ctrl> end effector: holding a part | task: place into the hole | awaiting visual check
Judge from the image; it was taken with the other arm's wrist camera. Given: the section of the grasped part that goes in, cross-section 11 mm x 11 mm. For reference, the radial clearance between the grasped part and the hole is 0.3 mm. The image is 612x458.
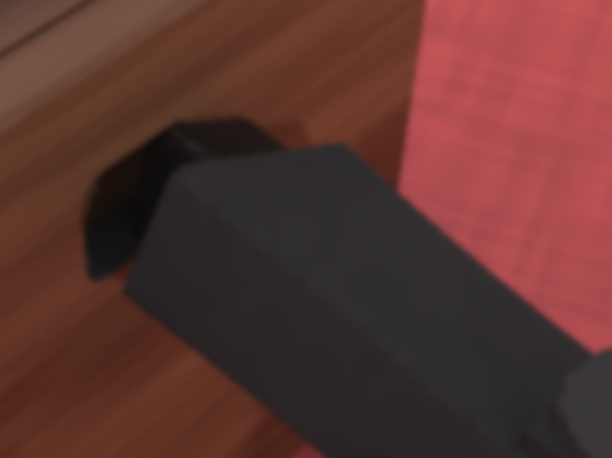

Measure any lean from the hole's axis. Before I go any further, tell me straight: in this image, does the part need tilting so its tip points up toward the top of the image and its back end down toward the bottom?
No

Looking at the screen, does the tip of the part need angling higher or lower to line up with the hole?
Lower

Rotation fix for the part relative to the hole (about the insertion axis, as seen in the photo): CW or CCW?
CCW

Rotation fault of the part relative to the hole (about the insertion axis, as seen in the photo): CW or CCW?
CW

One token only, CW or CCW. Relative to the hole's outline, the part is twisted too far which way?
CW

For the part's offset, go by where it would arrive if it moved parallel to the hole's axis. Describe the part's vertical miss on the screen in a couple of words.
Too far up

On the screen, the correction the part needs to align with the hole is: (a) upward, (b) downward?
(b) downward

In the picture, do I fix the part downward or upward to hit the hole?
Fix it downward in the picture.

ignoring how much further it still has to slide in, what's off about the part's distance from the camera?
it's too far

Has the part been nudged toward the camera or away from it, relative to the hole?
Away from it
